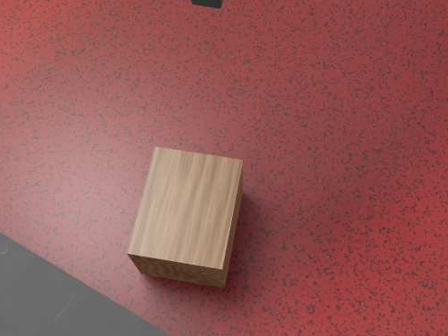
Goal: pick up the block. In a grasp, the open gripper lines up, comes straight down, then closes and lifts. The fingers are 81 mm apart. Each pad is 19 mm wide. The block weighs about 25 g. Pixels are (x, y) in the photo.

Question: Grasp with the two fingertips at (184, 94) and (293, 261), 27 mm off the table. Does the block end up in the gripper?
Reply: No.
